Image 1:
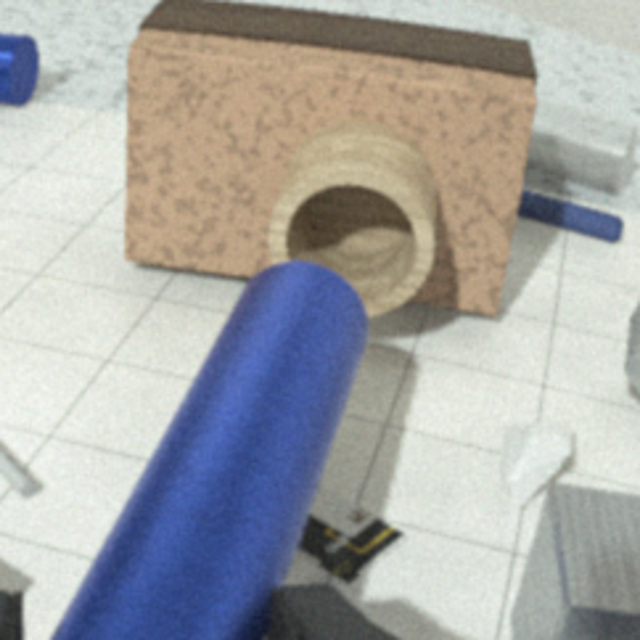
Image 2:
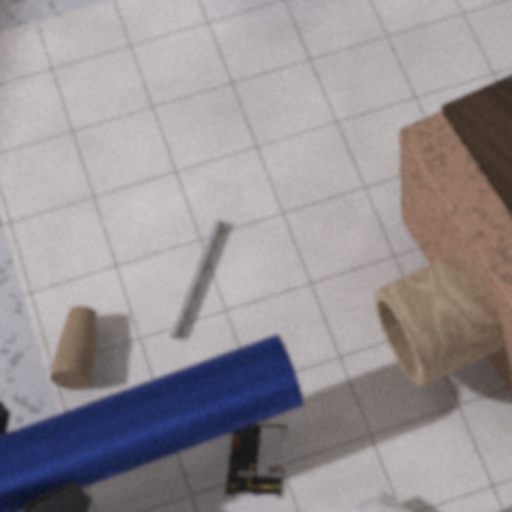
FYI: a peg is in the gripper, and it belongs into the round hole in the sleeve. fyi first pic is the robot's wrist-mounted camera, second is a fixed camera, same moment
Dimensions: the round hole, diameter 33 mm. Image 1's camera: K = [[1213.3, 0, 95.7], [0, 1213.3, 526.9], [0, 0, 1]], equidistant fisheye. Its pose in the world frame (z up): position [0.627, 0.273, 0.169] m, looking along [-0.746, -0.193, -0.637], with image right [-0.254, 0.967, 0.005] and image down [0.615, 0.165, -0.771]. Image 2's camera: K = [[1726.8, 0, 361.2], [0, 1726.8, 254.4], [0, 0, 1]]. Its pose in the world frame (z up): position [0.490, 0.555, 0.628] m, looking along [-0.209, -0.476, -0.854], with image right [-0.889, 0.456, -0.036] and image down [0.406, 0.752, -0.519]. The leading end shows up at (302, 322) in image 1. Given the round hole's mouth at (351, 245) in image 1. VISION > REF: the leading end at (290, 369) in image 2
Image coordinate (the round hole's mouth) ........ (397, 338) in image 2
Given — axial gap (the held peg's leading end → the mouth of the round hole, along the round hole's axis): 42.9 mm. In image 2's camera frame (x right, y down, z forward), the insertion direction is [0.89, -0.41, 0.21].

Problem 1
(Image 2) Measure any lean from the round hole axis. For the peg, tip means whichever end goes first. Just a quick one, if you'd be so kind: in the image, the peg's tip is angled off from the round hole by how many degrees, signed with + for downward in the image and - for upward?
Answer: +5°
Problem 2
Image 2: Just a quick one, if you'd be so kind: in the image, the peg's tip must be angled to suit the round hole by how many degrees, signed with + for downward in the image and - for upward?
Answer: -5°
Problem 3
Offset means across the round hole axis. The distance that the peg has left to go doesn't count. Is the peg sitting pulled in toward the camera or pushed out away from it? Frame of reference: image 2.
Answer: Pushed out away from the camera, 3.3 mm.
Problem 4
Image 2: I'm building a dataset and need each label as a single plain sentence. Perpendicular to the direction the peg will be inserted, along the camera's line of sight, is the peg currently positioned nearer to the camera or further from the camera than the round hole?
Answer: It is positioned further from the camera.
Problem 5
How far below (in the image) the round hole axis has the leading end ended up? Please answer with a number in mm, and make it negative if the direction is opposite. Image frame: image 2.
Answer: -6.7
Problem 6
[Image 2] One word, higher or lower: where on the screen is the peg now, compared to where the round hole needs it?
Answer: higher
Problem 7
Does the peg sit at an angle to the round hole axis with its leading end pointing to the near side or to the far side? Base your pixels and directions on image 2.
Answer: near side
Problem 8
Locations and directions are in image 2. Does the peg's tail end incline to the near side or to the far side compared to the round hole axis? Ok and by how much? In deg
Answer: far side, 2 degrees
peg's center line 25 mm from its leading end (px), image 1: (277, 378)
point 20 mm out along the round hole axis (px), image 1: (344, 280)
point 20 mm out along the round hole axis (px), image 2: (351, 360)
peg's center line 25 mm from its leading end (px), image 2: (229, 392)
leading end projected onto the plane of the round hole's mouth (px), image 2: (388, 323)
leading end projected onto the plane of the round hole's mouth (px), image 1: (321, 240)
